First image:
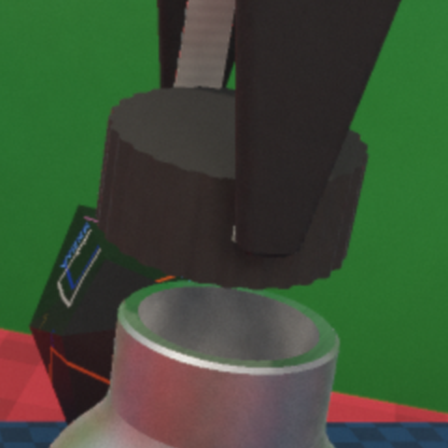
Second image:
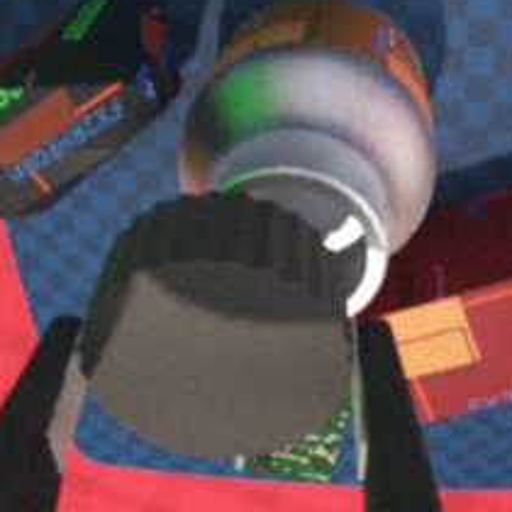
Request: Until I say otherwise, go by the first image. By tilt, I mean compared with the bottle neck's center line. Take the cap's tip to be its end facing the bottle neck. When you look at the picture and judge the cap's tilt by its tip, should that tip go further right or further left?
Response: The tip should go further right.

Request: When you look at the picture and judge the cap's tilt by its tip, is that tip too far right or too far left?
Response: The tip is too far left.

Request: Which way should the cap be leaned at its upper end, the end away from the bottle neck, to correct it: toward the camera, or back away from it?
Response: Back away from it

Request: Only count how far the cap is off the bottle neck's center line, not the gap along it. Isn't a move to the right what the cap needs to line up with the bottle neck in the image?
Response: Yes

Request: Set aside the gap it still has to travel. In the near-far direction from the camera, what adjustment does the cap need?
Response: Move it nearer the camera.

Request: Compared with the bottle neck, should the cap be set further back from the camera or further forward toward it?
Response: Further forward

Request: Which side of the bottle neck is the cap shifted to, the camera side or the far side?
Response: The far side, 10.6 mm.
